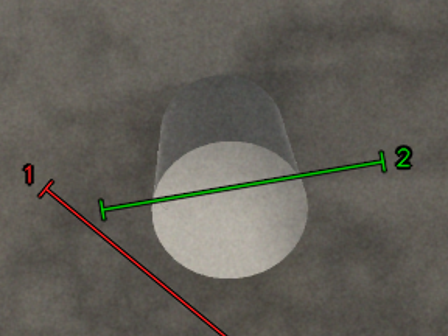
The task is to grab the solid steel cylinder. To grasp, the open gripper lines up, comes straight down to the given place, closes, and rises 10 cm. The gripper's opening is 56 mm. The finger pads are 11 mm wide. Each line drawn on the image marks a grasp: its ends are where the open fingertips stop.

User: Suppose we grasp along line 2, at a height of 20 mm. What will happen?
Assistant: It's held firmly, and lifts cleanly.
